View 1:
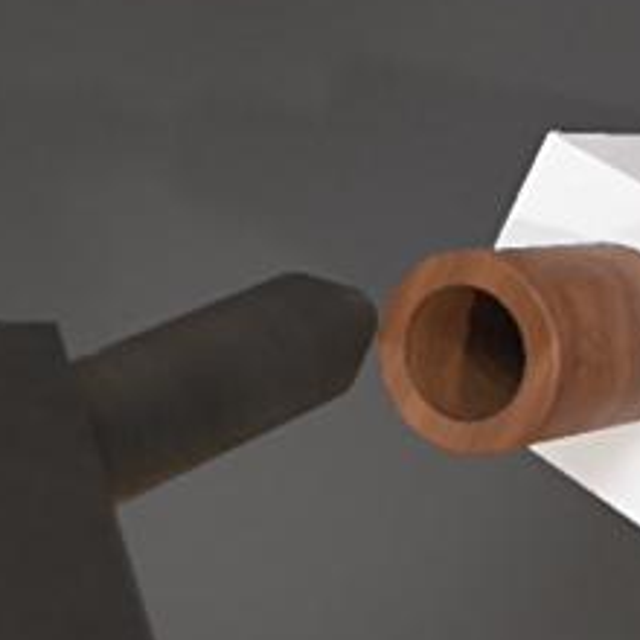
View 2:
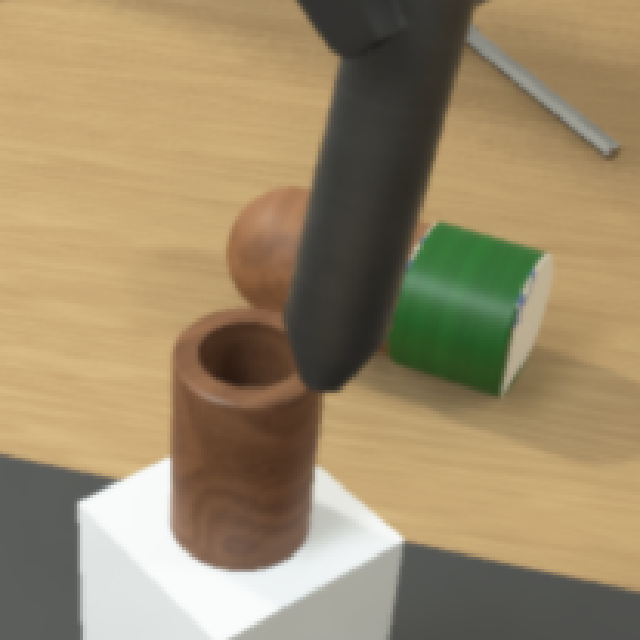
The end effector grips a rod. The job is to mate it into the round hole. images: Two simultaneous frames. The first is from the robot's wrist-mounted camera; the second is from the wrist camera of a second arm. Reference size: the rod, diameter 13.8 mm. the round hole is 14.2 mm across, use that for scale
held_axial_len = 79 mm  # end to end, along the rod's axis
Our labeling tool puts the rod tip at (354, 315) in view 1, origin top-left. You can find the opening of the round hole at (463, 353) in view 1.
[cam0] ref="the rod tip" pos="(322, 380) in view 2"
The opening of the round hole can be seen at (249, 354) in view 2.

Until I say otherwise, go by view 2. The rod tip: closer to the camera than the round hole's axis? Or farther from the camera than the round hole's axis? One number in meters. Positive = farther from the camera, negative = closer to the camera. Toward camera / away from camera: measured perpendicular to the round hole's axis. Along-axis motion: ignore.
-0.0071
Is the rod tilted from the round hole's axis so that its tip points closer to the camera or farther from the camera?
closer
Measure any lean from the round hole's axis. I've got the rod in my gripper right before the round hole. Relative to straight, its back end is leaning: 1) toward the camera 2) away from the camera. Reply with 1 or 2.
2
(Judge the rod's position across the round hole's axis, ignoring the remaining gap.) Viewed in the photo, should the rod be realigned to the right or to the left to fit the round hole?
Left
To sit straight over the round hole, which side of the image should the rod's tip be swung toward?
Right
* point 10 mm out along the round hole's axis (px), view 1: (410, 360)
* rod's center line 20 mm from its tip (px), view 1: (233, 369)
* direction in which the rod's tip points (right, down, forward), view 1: [0.71, -0.20, 0.67]
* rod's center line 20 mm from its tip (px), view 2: (355, 243)
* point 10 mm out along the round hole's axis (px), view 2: (253, 295)
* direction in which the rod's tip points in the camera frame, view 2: [-0.13, 0.79, 0.59]
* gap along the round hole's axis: 0.0023 m
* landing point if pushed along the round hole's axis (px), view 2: (320, 393)
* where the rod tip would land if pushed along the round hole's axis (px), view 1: (366, 314)
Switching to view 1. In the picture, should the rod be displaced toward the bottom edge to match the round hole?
Yes
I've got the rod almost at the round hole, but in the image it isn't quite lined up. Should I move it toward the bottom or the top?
bottom
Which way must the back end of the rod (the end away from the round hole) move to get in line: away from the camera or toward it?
Toward it
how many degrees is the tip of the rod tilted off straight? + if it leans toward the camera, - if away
+5.2°
